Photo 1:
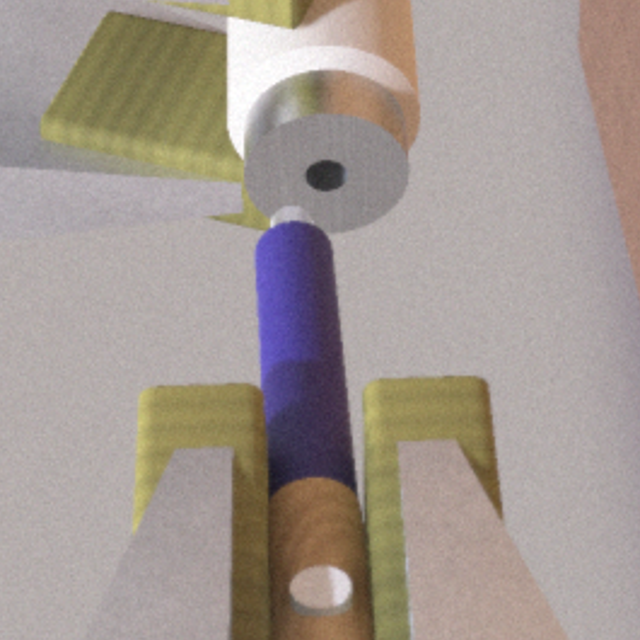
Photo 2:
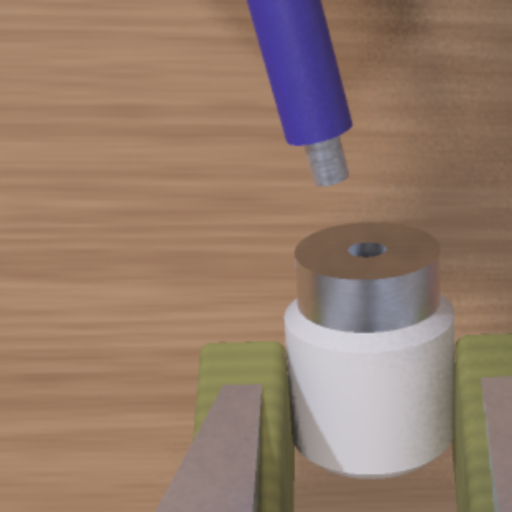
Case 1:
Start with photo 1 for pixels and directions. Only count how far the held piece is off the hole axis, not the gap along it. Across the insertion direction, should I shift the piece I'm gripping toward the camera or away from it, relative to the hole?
I should shift it away from the camera.

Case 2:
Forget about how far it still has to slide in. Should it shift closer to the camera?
No

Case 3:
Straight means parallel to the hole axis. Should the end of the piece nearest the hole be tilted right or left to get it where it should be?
right

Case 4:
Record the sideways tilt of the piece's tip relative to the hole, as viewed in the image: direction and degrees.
Left, 2°

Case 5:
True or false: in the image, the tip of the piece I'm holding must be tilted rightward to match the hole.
True

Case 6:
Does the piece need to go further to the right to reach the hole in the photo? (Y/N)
Y

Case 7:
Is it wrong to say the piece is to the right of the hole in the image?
Yes

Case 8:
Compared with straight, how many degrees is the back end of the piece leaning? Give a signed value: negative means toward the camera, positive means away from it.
-12°
